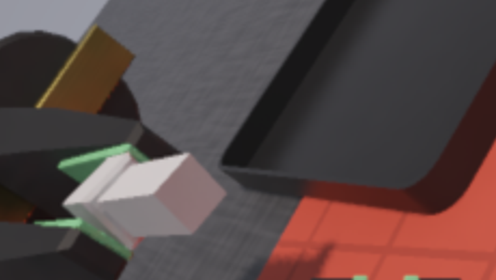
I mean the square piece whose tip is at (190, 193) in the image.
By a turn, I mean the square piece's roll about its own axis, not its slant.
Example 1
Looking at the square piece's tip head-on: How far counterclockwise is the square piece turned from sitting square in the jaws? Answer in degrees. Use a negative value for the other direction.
-11

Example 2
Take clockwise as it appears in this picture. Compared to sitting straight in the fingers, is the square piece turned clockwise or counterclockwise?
Clockwise
